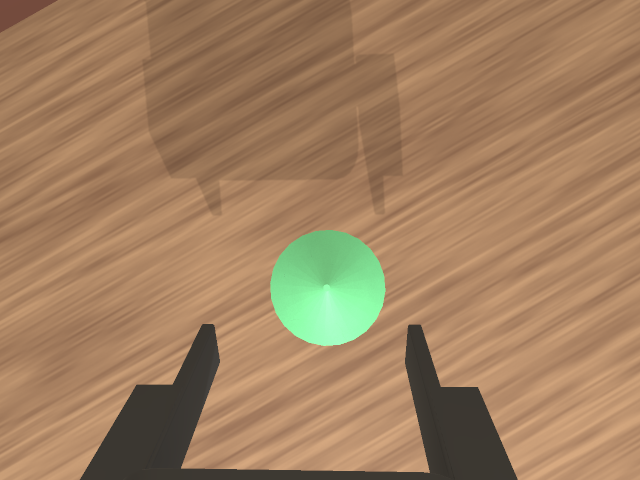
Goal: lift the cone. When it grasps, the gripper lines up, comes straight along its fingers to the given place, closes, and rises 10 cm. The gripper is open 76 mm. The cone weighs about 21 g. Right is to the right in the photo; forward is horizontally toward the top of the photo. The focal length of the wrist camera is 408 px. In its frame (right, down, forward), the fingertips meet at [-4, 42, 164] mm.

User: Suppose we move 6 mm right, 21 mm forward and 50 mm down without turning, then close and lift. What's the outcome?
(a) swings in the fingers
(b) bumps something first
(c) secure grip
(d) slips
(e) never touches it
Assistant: d
